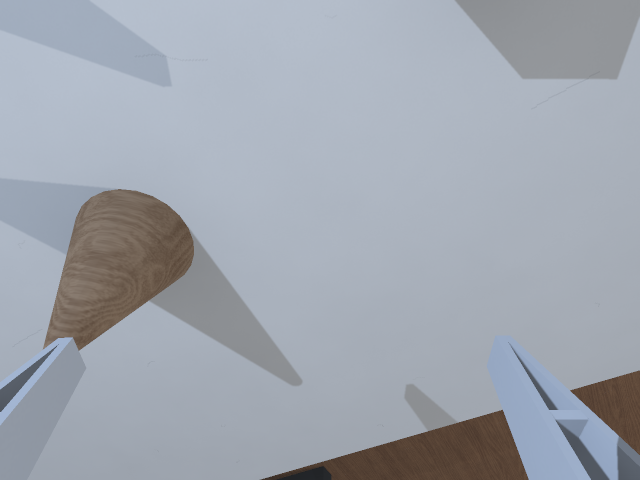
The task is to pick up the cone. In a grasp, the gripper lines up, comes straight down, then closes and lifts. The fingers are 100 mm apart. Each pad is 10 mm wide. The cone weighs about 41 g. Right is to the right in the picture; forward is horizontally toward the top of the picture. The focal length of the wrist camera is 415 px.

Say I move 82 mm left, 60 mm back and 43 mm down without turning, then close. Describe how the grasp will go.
The fingers miss it, and close on air.

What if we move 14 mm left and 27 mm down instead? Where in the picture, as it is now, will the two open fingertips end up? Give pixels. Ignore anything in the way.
(78, 284) and (411, 281)

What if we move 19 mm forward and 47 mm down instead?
(134, 197) and (452, 194)
